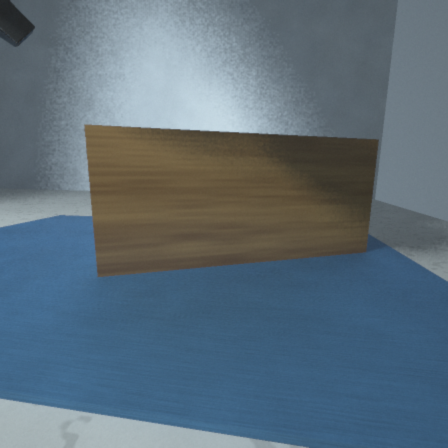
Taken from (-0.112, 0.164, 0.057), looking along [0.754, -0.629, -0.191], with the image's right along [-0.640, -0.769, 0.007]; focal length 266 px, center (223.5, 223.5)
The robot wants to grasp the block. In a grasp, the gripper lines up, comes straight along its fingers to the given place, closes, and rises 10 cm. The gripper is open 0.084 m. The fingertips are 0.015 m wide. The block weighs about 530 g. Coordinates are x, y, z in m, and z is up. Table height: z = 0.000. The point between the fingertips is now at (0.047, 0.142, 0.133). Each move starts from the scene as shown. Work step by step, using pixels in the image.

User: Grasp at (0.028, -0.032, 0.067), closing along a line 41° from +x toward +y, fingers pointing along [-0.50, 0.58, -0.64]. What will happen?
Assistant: Open fingertips: (246, 160) and (348, 160)
Their height above the table: 0.067 m
Way in: clear.
The fingers overlap it by 0.021 m from their tips.
They meet a corner or a slope.
That's too steep for friction to hold.
Answer: It slips out as the fingers close.

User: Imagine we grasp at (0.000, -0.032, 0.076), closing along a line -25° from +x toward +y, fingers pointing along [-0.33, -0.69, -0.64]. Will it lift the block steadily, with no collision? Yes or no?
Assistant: Open fingertips: (298, 151) and (368, 141)
Their height above the table: 0.076 m
Way in: clear.
The fingers overlap it by 0.014 m from their tips.
Width at the pads: 0.061 m
Once gripped, the pads press on it head-on.
Weight: about 530 g
Center of mass: (236, 196)
That's more twist than the pads can resist.
Answer: No
